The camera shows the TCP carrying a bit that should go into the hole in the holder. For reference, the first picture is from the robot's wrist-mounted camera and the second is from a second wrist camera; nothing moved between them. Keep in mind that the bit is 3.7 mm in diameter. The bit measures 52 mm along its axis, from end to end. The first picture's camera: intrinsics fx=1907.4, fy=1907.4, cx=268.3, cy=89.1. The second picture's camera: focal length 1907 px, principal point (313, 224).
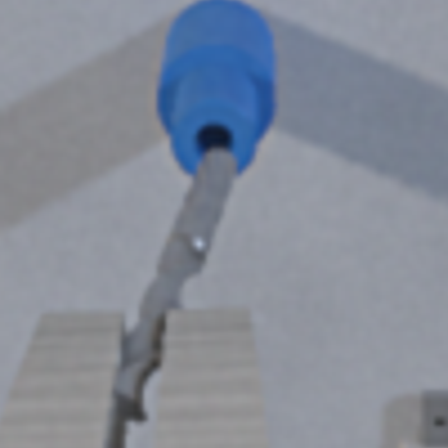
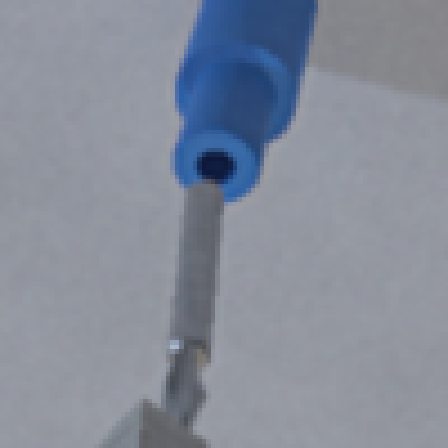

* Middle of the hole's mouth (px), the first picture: (214, 142)
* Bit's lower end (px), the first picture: (219, 166)
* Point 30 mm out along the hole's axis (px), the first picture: (207, 252)
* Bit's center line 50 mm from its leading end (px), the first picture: (129, 394)
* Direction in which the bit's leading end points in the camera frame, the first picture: [0.10, -0.28, 0.95]
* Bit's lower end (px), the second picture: (204, 194)
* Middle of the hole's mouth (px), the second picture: (216, 167)
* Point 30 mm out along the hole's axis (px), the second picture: (165, 352)
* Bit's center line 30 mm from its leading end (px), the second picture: (183, 413)
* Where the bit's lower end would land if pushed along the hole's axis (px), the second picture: (214, 161)
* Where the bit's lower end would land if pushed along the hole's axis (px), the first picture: (220, 146)
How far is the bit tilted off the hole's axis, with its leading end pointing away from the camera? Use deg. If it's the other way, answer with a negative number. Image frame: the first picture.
-1
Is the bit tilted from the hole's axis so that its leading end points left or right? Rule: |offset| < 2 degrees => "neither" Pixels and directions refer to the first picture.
Right
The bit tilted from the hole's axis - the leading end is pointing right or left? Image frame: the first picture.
Right
